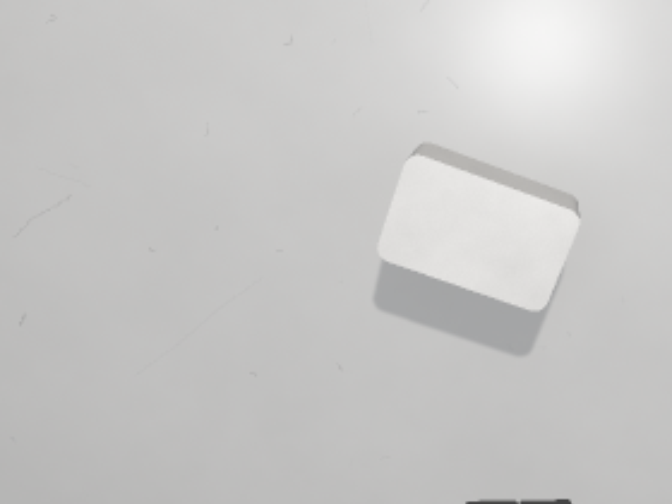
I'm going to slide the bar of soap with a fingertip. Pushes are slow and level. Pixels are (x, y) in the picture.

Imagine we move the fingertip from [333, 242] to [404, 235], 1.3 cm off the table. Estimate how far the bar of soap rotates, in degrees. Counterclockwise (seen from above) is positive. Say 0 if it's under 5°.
0

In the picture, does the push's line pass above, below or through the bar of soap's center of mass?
Through it

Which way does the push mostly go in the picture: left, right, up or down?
right
